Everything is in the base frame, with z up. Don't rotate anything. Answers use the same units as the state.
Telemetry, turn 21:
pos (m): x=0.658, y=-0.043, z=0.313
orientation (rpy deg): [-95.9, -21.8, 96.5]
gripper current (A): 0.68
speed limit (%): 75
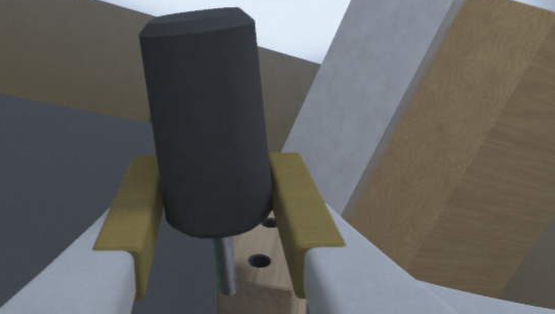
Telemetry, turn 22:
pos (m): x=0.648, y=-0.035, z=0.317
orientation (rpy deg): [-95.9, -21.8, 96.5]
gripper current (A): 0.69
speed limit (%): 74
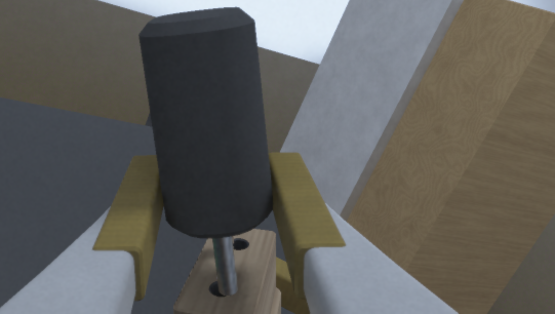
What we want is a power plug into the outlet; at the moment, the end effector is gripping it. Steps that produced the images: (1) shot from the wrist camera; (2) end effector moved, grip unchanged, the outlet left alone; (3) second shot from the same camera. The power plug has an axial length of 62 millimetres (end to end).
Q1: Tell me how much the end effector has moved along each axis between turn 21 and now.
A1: x=-0.010, y=0.008, z=0.004
